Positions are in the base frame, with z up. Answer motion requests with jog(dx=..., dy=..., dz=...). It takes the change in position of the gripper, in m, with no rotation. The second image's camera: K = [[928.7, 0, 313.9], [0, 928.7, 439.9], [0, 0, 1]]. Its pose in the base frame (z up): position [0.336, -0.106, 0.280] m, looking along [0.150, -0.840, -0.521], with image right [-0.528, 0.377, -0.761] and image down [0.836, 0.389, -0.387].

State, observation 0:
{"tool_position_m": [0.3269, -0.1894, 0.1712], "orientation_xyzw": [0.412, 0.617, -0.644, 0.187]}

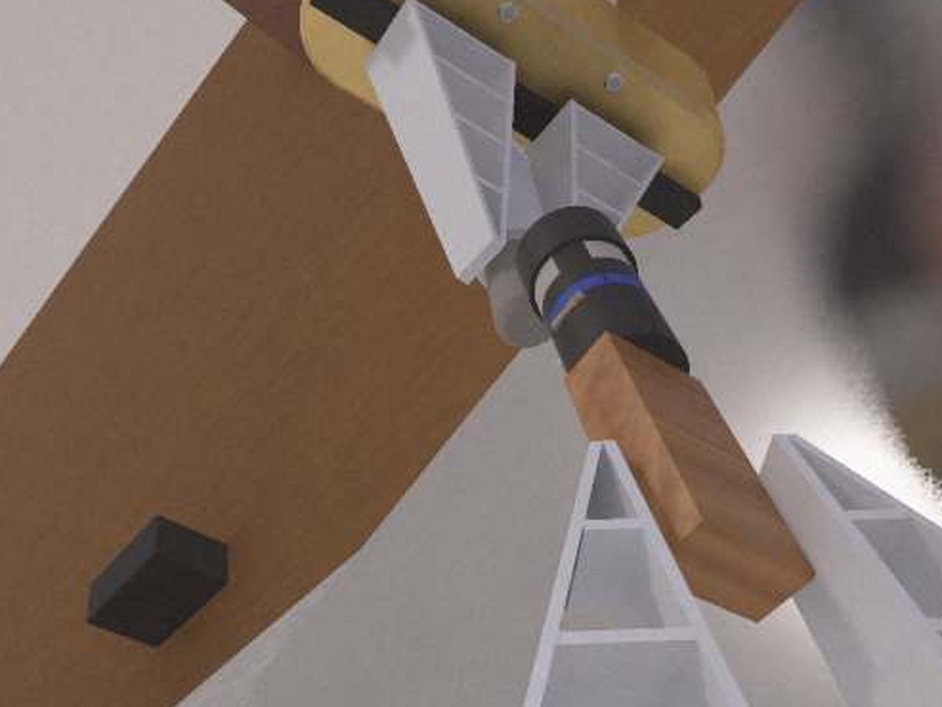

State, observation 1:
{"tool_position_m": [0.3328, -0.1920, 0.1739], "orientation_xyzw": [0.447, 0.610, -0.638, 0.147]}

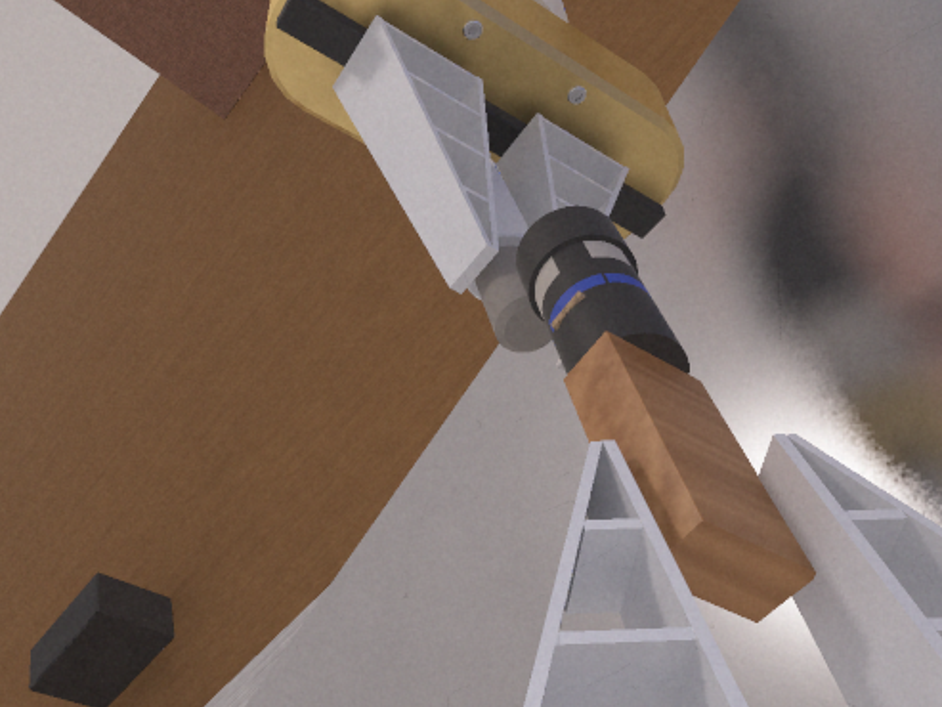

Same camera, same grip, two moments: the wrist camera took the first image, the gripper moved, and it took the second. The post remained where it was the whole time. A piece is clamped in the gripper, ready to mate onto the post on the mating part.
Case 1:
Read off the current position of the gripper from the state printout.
[0.3328, -0.1920, 0.1739]
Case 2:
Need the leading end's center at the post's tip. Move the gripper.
jog(dx=0.0150, dy=-0.0062, dz=-0.0077)
